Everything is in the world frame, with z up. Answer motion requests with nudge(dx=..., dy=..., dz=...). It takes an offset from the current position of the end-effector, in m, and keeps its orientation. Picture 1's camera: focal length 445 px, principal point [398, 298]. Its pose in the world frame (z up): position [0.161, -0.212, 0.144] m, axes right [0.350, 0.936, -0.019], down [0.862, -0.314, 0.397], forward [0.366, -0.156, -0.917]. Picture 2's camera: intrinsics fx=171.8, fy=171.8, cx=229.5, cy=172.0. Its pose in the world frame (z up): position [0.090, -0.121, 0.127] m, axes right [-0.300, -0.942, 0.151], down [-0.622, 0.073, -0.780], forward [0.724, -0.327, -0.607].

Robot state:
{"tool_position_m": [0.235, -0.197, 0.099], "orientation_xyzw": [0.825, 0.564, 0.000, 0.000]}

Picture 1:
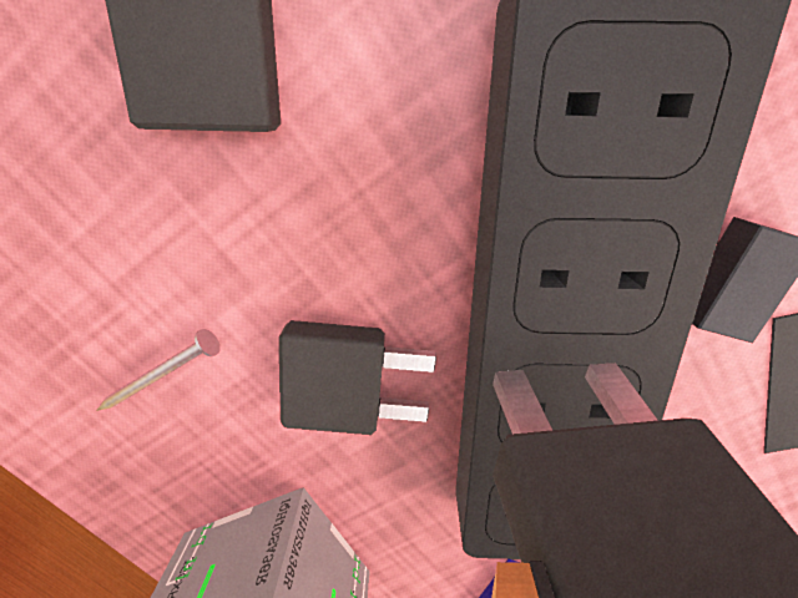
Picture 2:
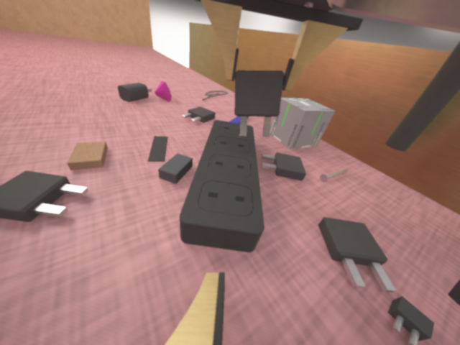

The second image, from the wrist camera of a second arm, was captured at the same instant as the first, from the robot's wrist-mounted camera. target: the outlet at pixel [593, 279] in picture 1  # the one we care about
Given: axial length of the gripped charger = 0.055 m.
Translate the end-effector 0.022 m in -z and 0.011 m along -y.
nudge(dx=0.000, dy=-0.011, dz=-0.022)
